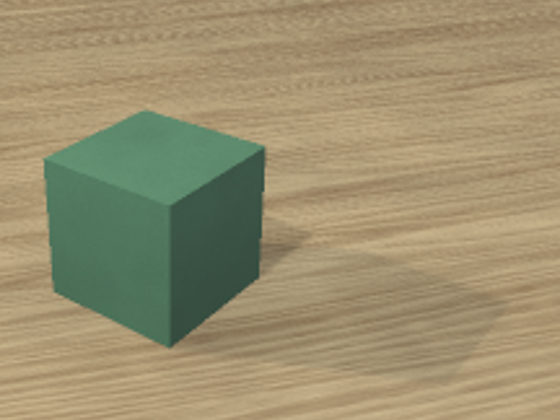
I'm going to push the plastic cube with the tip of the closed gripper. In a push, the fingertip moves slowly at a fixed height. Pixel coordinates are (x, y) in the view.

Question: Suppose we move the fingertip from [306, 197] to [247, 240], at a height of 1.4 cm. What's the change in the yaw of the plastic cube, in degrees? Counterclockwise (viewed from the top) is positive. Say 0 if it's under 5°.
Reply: -13
